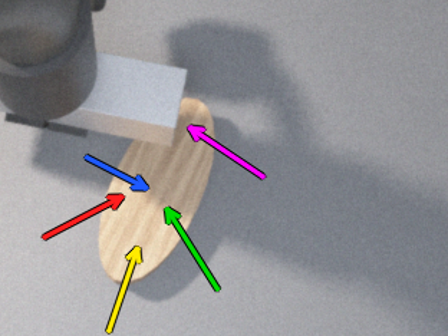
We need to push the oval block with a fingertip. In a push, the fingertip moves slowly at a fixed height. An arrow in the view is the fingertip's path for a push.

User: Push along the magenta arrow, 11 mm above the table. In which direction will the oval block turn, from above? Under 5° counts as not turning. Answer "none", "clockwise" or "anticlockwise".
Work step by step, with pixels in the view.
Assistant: The push goes from [263, 176] to [190, 128].
In the view, it goes mostly left.
The center of mass is at [156, 192].
The push's line passes above the center of mass.
Pushing left, above the center of mass, turns it counterclockwise.
Answer: anticlockwise
